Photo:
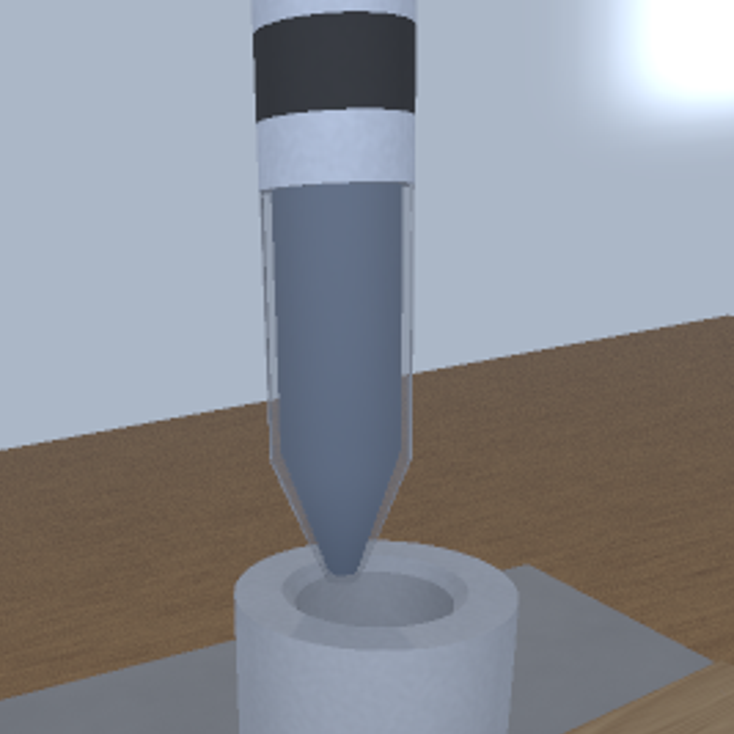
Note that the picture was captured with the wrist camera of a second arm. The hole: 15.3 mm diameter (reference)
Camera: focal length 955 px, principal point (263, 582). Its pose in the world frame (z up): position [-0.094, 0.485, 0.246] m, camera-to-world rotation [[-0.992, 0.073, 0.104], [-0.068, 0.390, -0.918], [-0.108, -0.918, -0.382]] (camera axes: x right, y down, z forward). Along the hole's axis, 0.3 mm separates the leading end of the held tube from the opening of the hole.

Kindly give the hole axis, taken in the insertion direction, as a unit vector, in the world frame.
[0.09, 0.01, -1.00]

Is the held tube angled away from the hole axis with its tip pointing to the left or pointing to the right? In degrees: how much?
1° right

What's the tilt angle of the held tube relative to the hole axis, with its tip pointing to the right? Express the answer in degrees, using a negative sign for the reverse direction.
1

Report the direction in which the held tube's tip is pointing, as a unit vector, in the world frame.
[0.06, 0.07, -1.00]

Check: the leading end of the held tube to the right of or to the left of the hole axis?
Left

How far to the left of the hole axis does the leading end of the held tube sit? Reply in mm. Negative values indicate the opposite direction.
3.1

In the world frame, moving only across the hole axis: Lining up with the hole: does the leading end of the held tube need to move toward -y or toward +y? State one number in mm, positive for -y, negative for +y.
-1.7

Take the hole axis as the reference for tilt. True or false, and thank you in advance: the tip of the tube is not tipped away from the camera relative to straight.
True

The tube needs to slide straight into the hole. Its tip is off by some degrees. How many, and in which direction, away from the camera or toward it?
4 degrees, toward the camera.

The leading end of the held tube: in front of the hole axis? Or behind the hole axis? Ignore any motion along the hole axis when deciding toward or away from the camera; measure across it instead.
Behind

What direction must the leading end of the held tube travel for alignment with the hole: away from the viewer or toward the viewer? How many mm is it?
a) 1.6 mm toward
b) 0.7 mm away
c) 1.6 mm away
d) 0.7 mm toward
a

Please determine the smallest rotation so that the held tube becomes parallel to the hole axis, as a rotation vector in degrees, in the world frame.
[-4, -1, 0]
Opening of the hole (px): (374, 588)
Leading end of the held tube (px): (342, 578)
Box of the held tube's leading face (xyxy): [325, 573, 359, 584]
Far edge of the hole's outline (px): (373, 559)
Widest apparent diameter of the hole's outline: 159 px
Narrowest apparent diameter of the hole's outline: 61 px
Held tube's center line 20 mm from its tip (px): (339, 372)
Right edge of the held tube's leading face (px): (359, 578)
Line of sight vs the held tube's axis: 71°
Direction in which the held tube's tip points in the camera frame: [0.04, 0.95, 0.32]
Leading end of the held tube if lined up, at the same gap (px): (374, 585)
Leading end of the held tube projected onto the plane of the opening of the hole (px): (342, 581)
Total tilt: 4°
